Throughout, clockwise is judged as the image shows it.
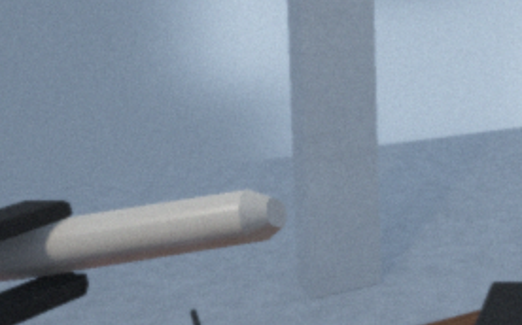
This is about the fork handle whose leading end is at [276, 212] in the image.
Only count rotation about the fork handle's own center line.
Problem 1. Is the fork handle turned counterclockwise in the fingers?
No

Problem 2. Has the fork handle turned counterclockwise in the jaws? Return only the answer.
No
